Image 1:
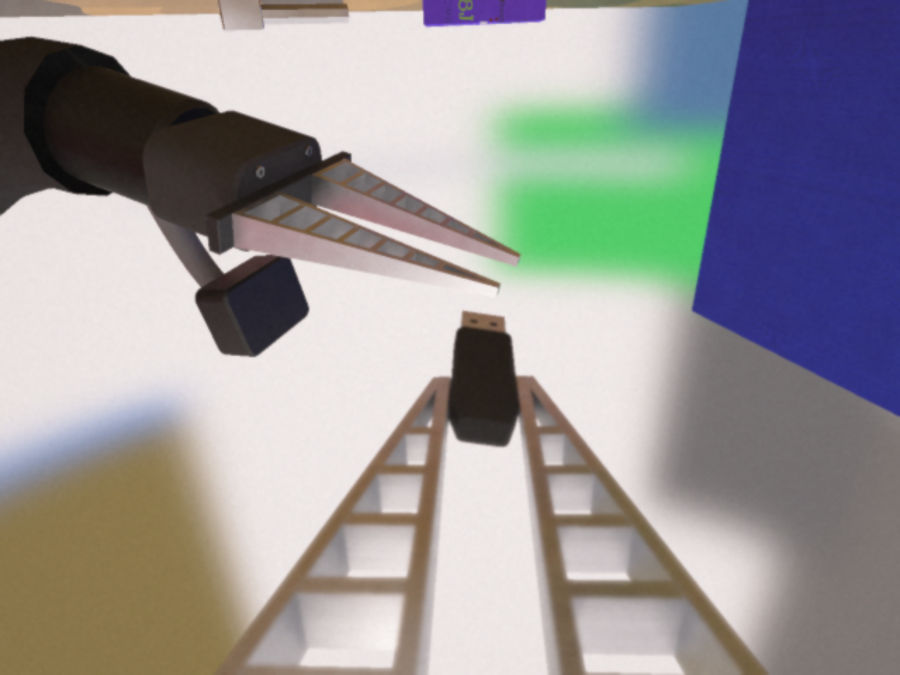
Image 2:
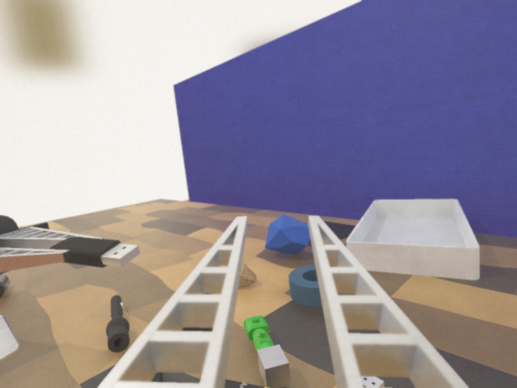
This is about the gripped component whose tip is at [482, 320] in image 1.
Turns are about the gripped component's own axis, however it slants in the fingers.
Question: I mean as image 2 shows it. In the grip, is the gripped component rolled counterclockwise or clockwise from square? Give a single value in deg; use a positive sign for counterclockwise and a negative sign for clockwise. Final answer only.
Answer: 11
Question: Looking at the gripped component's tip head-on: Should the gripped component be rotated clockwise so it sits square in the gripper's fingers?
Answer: yes
